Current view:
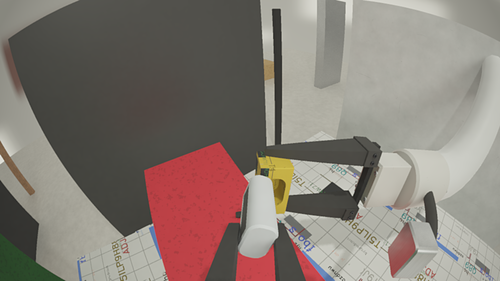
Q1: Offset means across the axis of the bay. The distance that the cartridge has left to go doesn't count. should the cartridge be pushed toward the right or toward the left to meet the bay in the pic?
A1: toward the right

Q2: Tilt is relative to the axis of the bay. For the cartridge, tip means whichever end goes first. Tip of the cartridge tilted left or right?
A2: Right

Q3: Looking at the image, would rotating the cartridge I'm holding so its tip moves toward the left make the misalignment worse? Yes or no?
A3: No

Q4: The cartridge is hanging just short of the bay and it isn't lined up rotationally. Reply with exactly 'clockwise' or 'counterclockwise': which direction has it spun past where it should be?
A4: clockwise

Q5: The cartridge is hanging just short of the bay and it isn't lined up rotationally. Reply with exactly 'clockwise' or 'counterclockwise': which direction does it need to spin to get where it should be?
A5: counterclockwise

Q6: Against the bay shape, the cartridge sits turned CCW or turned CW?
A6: CW

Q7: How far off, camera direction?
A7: 10 mm too close to the camera.

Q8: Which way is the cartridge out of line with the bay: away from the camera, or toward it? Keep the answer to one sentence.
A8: It is out of line toward the camera.

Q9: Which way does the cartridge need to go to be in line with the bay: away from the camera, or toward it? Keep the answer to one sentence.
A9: It needs to go away from the camera.

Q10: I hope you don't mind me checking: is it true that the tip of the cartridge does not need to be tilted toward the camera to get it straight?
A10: No

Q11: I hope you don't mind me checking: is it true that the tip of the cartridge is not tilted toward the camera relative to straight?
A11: Yes

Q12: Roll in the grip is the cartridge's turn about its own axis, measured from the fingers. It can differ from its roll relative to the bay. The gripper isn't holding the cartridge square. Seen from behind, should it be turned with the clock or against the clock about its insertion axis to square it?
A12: It should be turned against the clock.

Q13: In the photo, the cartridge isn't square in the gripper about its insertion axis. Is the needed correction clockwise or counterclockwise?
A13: Counterclockwise
